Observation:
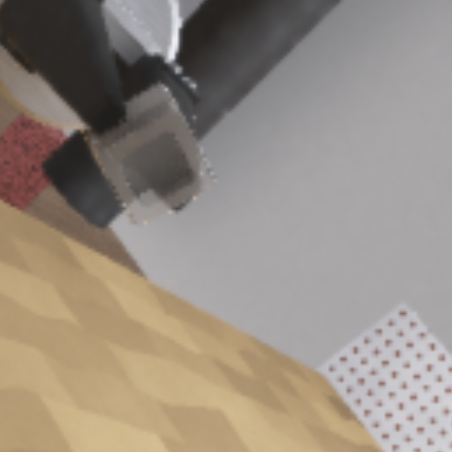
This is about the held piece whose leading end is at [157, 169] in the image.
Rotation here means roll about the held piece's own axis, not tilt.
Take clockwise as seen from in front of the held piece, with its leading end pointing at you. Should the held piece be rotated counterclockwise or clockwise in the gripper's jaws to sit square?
counterclockwise
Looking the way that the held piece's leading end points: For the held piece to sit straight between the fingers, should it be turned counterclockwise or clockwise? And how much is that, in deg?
clockwise, 15.2°
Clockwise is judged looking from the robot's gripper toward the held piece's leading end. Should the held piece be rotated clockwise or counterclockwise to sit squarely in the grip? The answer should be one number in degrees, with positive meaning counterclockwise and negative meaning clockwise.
-15.2
